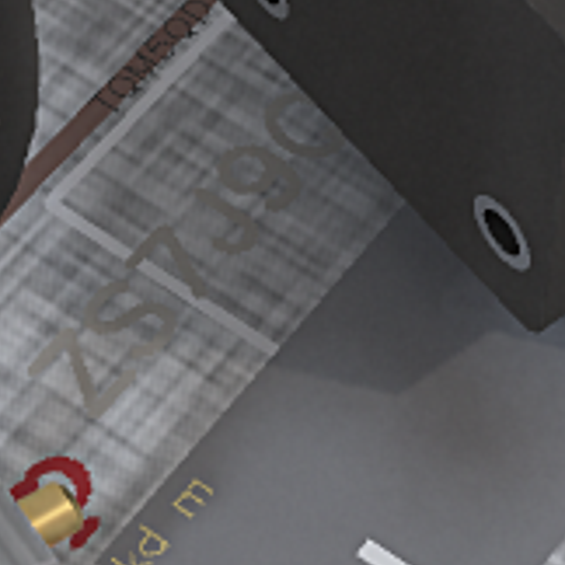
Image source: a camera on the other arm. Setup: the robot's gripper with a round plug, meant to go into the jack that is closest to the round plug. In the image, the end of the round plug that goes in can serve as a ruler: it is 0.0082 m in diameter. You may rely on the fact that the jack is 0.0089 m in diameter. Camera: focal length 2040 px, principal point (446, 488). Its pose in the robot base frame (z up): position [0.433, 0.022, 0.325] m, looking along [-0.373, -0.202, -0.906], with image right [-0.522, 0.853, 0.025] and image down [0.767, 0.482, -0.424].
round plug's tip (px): (72, 502)
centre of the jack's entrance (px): (501, 232)
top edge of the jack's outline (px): (486, 209)
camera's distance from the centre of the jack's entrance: 32.4 cm
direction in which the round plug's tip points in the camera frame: [0.80, -0.49, 0.35]
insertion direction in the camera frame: [0.78, -0.56, 0.28]
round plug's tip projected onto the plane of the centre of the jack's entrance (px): (496, 213)
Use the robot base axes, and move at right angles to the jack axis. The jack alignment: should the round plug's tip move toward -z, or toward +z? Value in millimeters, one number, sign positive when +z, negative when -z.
-4
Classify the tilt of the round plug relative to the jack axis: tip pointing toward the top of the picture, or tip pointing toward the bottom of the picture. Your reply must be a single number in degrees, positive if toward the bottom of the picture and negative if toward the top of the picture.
4
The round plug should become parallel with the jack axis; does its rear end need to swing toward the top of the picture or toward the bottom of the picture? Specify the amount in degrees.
4° down
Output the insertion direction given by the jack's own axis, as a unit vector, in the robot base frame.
[-0.94, 0.33, 0.00]
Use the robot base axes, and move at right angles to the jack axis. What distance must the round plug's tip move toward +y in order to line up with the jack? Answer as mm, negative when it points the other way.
2
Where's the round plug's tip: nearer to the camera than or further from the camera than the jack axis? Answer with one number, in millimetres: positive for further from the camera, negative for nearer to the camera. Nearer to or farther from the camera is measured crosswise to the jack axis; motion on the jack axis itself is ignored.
-3
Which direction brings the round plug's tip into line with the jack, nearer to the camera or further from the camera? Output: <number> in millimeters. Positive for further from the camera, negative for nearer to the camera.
3
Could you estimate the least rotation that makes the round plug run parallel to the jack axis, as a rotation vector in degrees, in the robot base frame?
[2, 5, 2]
